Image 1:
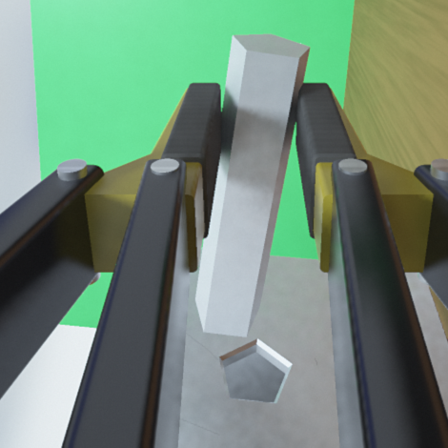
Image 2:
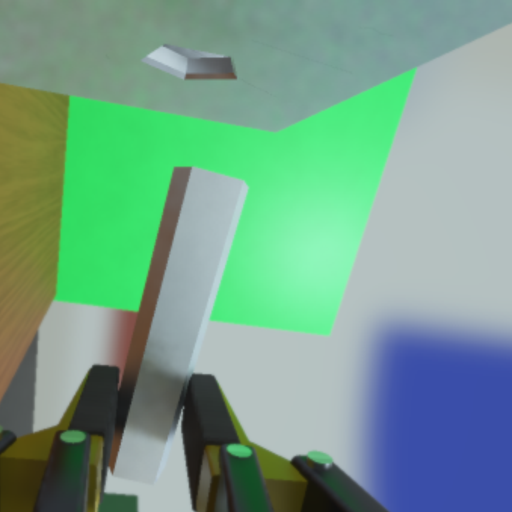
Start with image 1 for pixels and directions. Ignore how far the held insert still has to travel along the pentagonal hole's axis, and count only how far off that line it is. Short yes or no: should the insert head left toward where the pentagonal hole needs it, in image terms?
No
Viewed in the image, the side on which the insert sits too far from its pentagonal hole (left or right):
Left
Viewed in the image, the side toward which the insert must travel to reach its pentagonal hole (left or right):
Right
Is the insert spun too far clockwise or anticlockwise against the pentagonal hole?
anticlockwise
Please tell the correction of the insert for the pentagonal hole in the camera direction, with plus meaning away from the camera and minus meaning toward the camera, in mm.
-0.7 mm
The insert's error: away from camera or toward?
Away from the camera.
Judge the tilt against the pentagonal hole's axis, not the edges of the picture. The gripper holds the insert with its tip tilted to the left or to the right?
The tip is tilted to the left.
